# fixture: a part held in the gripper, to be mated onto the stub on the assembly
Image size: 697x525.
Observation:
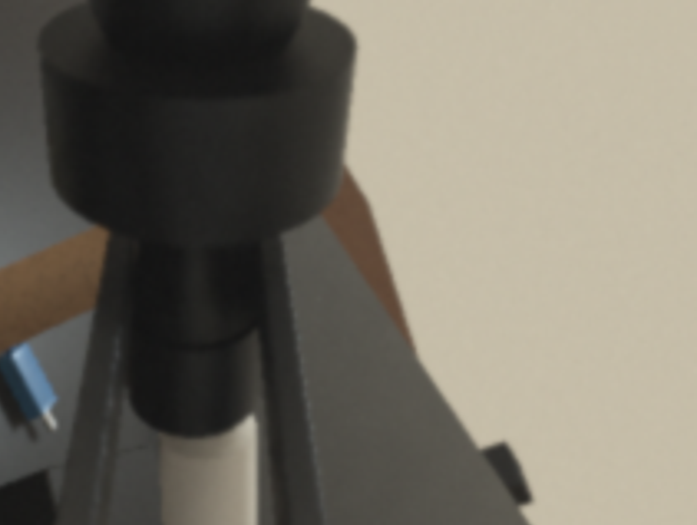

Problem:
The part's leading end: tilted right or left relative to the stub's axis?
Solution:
left

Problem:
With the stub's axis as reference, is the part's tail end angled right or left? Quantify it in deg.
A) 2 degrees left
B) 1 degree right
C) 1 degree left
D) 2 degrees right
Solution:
D

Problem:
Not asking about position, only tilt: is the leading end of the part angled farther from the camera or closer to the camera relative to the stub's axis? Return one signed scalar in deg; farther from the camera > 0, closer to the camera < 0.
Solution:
10

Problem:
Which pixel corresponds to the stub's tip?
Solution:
[206, 415]

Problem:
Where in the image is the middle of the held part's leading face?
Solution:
[193, 388]

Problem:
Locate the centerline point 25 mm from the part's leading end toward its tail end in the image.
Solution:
[195, 238]

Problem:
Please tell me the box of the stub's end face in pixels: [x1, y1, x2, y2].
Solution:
[171, 394, 242, 438]

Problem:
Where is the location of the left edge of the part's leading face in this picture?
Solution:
[126, 388]

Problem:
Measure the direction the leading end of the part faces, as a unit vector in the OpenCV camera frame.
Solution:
[-0.03, 0.87, 0.49]

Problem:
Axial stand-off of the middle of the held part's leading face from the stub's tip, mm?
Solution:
5 mm

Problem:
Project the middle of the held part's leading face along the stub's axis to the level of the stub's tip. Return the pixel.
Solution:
[194, 420]

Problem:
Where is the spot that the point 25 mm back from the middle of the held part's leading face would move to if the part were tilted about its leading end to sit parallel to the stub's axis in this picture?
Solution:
[189, 222]

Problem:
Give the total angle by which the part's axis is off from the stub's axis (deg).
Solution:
10
